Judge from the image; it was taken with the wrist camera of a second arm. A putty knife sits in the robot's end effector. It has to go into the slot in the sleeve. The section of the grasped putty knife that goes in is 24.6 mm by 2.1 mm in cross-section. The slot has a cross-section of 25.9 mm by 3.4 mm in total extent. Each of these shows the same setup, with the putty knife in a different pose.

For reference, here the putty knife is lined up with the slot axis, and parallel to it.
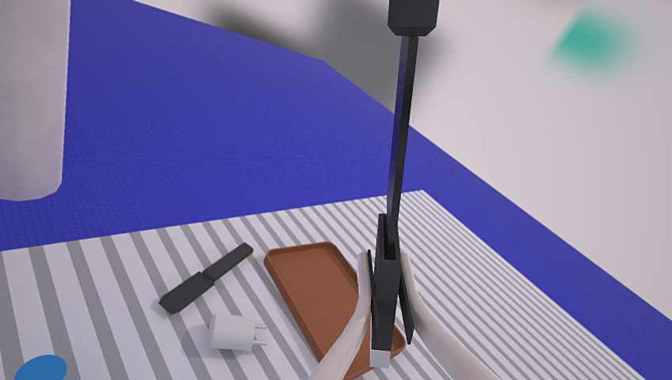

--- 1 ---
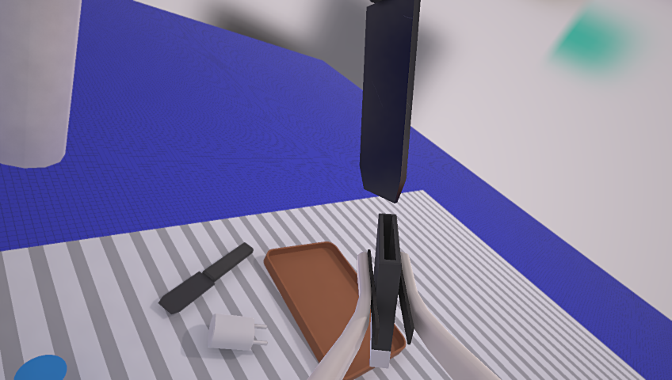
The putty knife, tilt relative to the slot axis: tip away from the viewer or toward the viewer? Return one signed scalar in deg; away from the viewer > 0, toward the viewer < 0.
-12

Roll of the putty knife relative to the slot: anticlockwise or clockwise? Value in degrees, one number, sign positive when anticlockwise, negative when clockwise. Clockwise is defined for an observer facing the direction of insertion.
32
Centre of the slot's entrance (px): [388, 235]
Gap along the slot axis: 10.5 mm

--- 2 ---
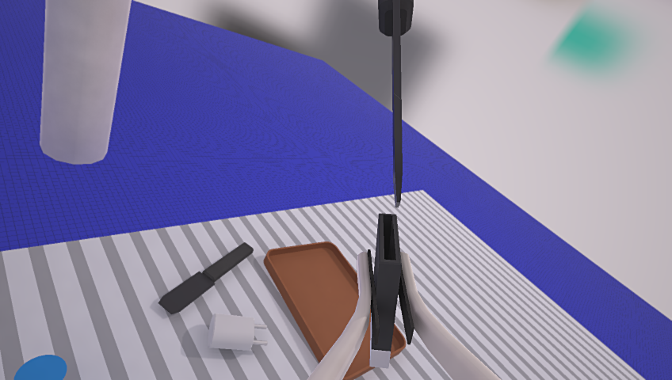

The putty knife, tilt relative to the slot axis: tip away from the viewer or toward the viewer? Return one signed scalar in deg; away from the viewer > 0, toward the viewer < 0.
-33

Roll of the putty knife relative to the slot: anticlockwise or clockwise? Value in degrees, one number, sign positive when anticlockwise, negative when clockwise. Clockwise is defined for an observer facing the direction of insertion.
-3
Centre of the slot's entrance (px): [388, 235]
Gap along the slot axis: 12.7 mm

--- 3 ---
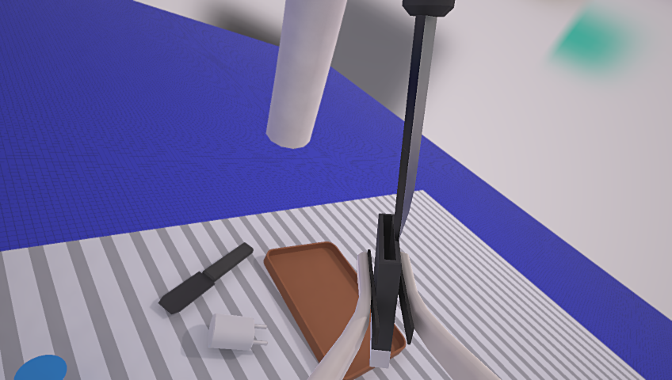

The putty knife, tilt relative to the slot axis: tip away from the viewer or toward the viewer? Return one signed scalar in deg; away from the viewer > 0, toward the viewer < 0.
0

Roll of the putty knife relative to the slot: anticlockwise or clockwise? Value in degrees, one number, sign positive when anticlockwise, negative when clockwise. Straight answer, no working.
-14
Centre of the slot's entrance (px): [388, 235]
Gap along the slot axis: 4.4 mm
